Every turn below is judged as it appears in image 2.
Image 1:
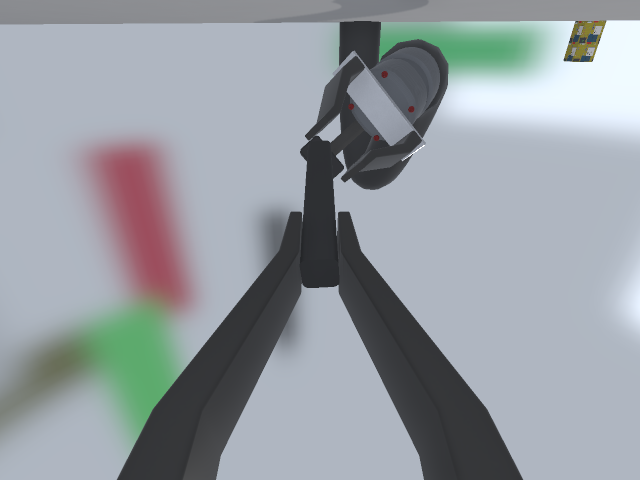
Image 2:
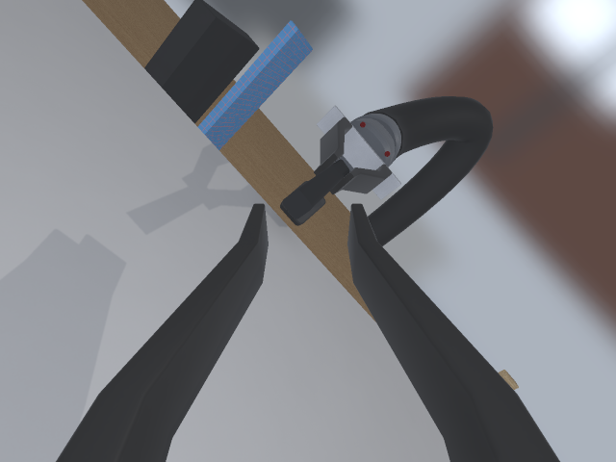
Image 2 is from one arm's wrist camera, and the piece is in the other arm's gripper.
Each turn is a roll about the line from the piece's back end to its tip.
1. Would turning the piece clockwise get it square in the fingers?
No
